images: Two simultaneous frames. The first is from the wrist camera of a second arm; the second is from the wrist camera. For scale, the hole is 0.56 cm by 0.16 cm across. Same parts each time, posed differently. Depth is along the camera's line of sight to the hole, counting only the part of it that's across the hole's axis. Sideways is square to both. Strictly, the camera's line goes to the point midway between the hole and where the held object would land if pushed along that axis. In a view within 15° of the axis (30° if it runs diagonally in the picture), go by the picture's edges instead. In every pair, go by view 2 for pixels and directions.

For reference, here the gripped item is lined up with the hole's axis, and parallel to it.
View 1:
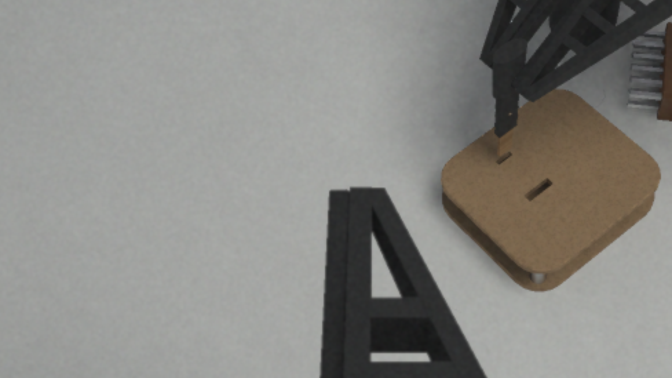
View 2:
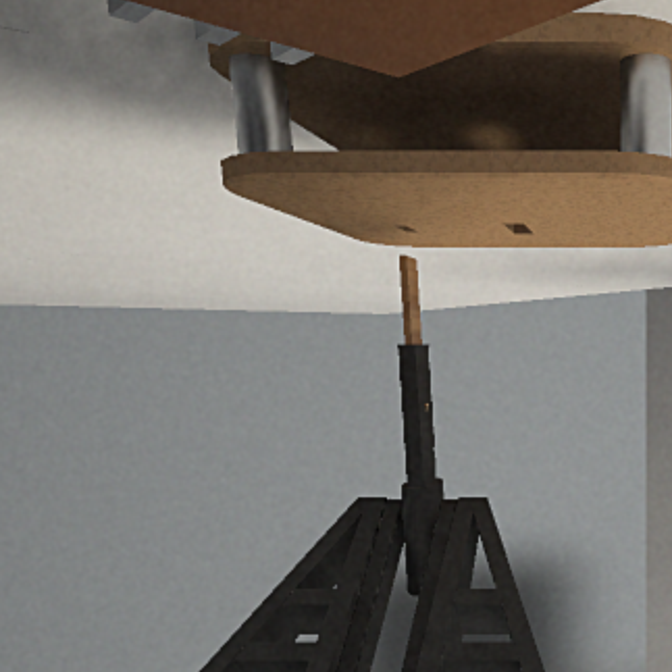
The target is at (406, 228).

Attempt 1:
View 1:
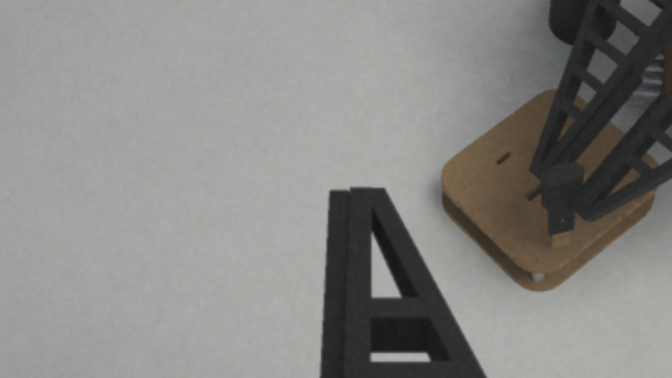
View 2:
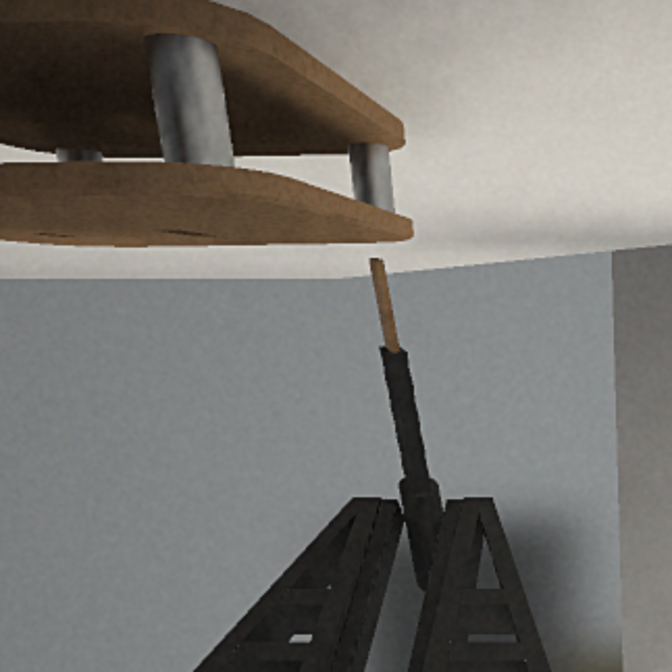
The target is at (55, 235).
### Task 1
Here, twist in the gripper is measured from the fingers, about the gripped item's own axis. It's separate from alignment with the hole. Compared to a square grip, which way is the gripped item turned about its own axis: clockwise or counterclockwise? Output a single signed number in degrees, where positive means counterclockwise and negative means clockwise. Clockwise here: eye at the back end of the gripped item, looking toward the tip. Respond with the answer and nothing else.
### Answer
-28
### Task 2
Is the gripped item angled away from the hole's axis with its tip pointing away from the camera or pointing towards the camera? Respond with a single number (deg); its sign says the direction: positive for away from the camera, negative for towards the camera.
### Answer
-6
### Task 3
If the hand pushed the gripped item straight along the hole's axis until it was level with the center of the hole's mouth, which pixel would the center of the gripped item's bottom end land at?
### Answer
(373, 236)
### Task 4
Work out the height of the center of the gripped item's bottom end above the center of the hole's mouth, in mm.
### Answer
3 mm

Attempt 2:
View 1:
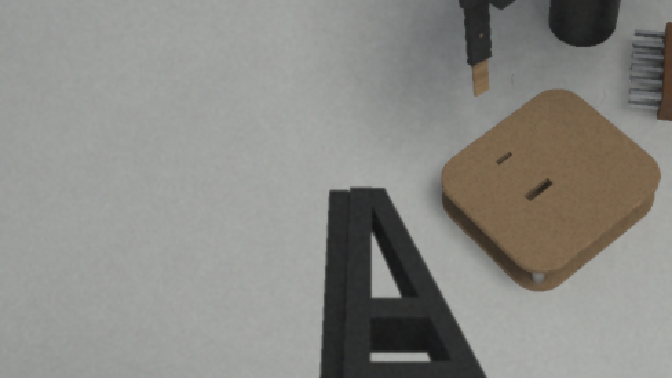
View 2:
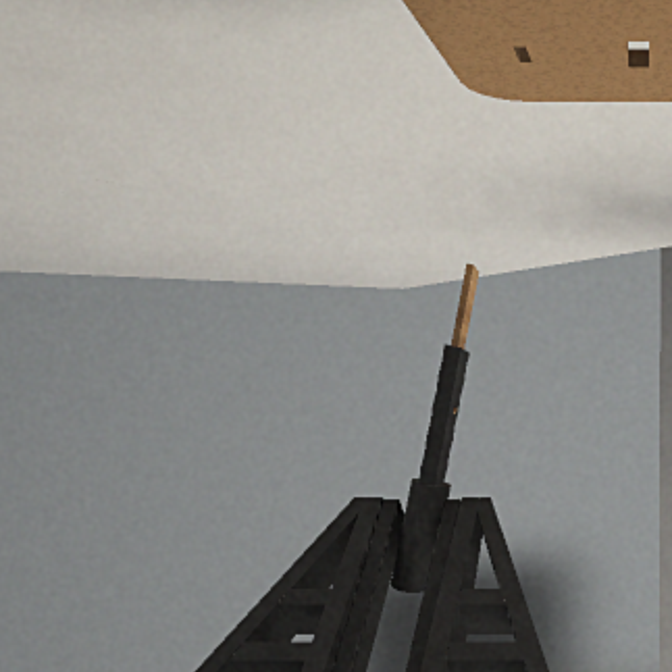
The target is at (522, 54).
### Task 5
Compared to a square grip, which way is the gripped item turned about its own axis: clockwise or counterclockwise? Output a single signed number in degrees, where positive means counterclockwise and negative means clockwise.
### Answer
-3
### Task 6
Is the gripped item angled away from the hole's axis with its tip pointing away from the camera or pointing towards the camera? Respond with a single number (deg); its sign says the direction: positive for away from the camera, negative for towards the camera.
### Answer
5
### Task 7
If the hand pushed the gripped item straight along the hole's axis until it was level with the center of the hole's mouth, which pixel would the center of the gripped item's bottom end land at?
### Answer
(463, 60)
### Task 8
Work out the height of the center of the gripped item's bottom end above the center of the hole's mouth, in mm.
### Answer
26 mm

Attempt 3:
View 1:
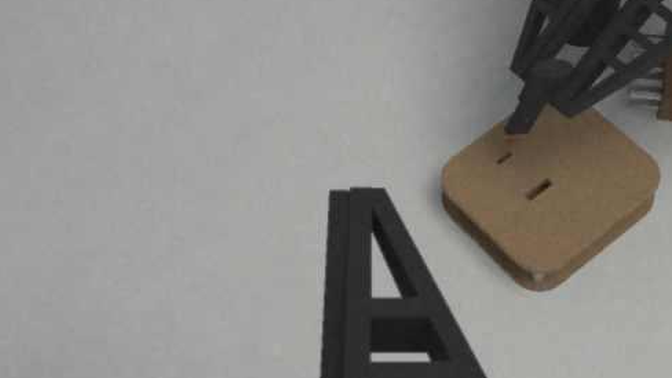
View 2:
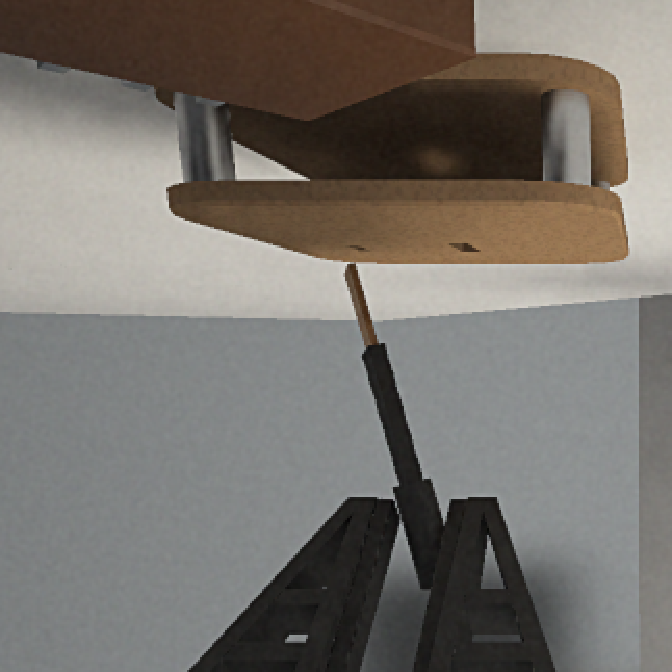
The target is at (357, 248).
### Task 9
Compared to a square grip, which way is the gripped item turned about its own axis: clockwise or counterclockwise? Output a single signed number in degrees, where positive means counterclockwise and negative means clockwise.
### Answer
-27
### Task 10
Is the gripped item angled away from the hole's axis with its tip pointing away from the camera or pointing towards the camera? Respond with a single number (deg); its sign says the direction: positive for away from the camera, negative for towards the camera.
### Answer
10
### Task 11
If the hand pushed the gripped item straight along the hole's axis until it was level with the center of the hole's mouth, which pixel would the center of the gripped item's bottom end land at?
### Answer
(347, 246)
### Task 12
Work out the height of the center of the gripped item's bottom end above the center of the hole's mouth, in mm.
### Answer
3 mm

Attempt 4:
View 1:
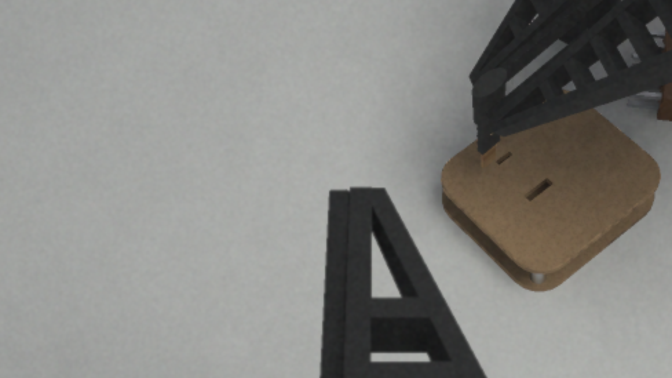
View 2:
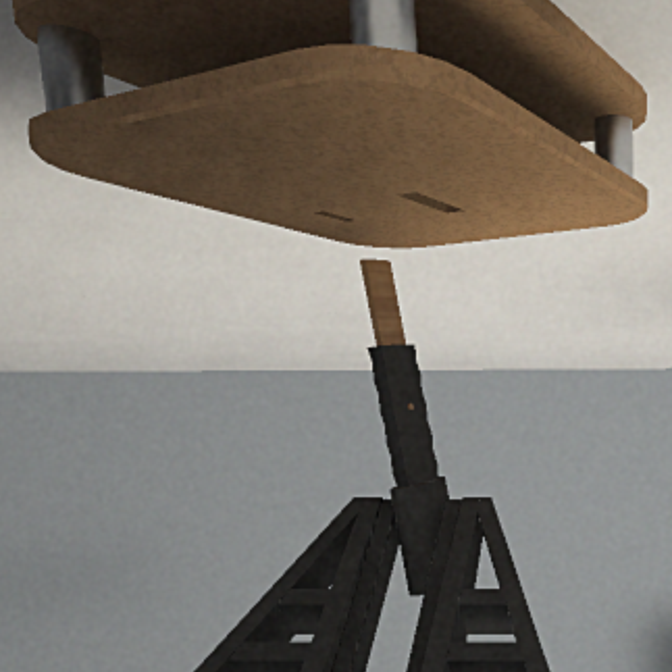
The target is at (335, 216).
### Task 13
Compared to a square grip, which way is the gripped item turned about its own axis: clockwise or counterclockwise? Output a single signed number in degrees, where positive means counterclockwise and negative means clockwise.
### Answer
24
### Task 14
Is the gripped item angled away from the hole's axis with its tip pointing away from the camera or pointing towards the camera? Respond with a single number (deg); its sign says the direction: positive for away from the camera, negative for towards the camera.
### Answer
-1
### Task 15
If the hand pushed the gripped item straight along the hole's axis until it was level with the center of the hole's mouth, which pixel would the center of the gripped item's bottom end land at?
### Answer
(373, 227)
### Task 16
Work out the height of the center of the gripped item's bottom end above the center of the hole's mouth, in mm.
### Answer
4 mm

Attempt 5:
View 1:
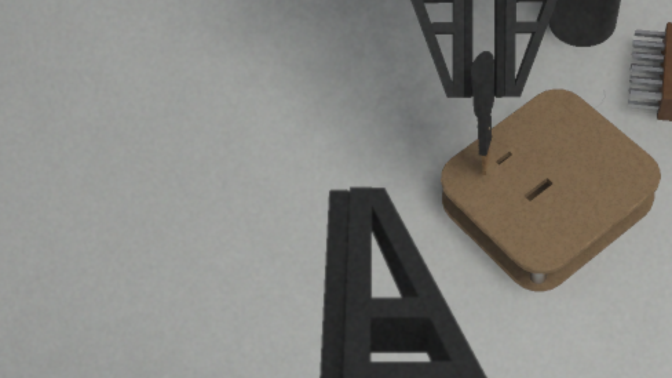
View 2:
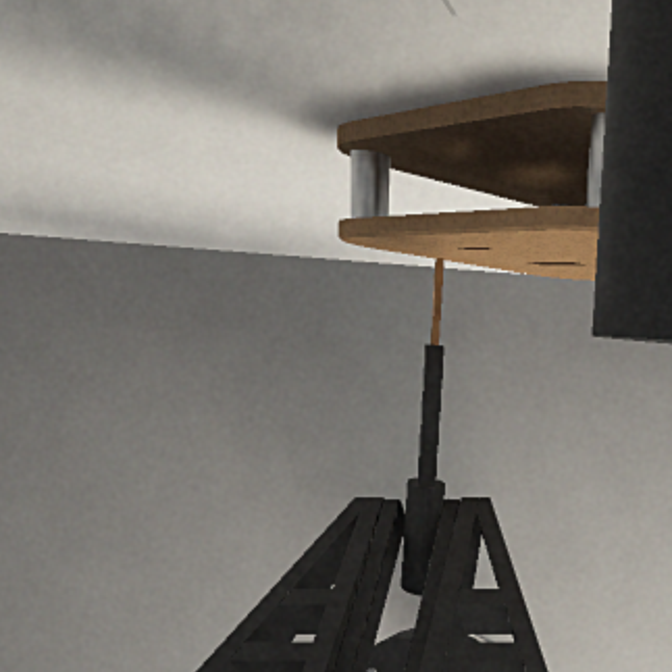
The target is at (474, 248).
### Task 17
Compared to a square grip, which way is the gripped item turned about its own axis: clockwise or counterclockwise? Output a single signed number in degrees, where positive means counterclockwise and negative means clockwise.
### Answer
-17
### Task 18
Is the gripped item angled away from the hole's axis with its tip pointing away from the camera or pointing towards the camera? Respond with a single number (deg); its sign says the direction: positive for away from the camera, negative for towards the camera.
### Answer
2
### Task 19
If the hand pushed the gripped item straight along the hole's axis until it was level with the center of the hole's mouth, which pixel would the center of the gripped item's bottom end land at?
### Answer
(439, 249)
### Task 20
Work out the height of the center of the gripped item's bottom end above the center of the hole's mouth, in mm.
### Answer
1 mm
